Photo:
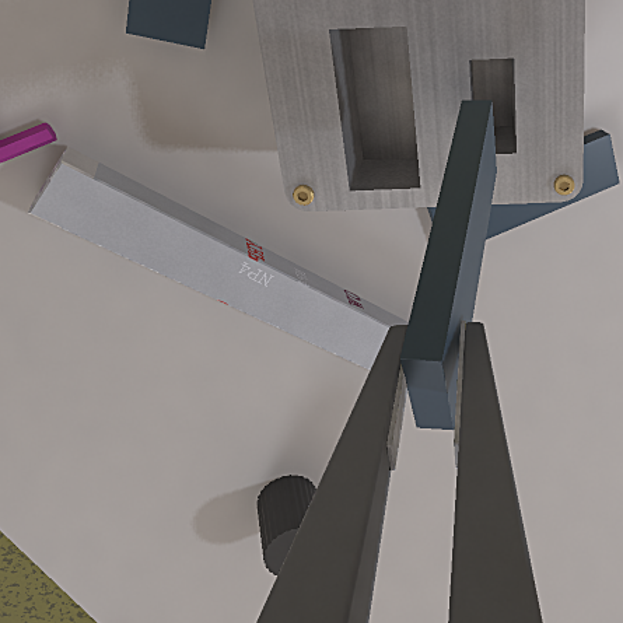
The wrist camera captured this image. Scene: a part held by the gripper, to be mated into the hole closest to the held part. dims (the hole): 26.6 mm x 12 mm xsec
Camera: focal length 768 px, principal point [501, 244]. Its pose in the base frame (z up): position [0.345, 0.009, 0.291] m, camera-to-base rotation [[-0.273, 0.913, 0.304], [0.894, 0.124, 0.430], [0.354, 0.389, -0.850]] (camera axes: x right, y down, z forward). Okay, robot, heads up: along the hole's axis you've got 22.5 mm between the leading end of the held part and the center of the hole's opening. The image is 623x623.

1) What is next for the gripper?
Swing the part's tail end 7° right and 20° toward the camera, pivoting on its tip. Shift the part 3.5 mm right. Then slide it straight in.
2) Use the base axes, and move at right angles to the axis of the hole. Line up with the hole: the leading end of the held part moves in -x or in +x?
-x
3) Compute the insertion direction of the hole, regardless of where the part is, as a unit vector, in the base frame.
[-0.11, 0.32, -0.94]
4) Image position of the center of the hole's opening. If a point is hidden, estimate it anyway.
[493, 107]
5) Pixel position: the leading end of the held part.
[480, 136]
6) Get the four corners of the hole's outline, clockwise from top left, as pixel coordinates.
[469, 59], [514, 58], [516, 153], [474, 155]
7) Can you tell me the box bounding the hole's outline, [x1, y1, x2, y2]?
[469, 58, 516, 155]
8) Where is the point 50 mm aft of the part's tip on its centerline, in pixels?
[450, 287]
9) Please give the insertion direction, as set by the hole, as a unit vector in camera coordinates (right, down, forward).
[-0.02, -0.43, 0.90]
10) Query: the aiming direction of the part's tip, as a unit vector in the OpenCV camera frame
[0.10, -0.71, 0.70]
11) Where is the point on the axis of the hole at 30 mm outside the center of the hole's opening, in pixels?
[494, 141]
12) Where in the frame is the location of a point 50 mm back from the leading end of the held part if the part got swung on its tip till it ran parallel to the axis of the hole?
[478, 216]
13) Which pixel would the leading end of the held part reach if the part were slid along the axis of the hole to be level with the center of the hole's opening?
[480, 112]
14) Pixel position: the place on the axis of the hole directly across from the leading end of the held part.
[494, 132]
